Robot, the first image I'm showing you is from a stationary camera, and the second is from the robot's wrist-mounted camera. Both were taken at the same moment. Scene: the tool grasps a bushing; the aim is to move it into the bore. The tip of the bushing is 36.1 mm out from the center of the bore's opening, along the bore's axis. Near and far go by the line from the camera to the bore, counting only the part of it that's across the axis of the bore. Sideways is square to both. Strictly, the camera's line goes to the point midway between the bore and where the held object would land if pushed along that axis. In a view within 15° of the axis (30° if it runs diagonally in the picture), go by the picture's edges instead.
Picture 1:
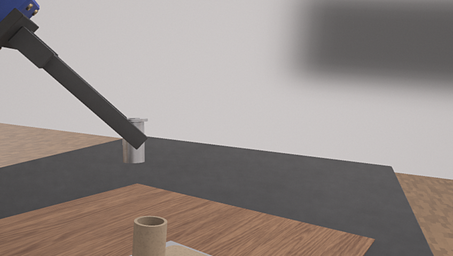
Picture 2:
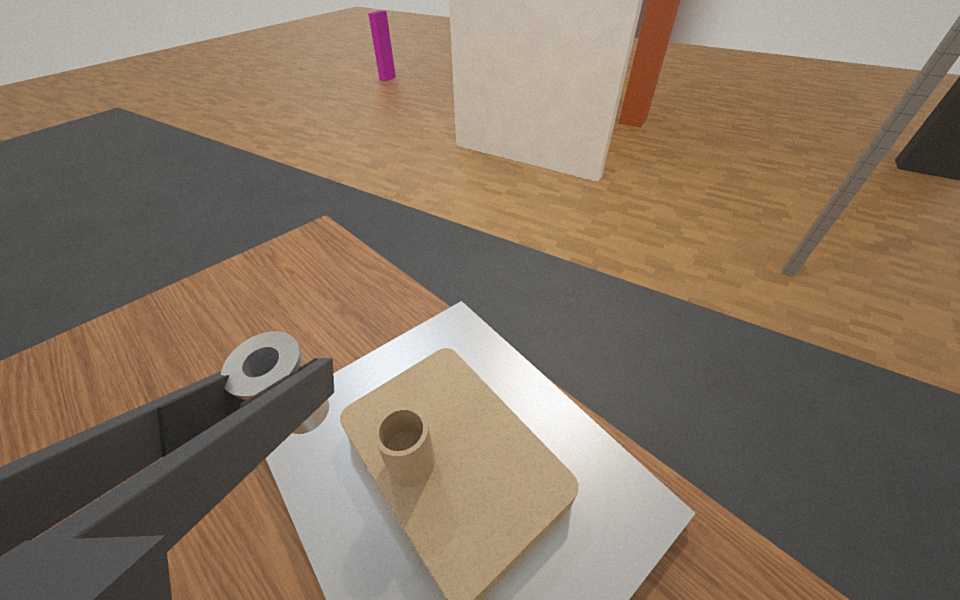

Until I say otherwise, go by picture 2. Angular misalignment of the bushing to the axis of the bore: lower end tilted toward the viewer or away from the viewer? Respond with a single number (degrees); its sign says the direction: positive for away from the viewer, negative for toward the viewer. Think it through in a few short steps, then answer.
Lower end at (306, 411)
30 mm back along its center line: (262, 364)
If it were straight, that would be at (272, 358)
The difference has a component of 1.5 px toward the viewer
At about 2.57 px/mm, that's 1.5 / 2.57 = 0.6 mm
Its tail end leans asin(0.6 / 30) = 1° that way, so its lower end points away from the viewer
Answer: 1
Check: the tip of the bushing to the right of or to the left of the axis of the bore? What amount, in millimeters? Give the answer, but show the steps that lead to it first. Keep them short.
Lower end at (306, 411), bore at (401, 429)
Gap along the axis ≈ 36.1 mm
Pushed straight in, it lands at (335, 457)
Its miss has a component of 71.7 px to the left
Scale that way ≈ 2.64 px/mm
Offset = 71.7 / 2.64 = 27.2 mm
Answer: 27.2 mm left
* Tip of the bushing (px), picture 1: (133, 161)
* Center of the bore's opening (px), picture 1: (150, 221)
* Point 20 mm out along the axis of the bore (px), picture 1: (152, 192)
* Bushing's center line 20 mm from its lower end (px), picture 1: (133, 134)
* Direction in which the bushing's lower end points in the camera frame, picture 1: [0.00, 1.00, 0.07]
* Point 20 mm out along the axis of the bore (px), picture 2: (393, 405)
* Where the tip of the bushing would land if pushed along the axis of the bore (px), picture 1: (131, 210)
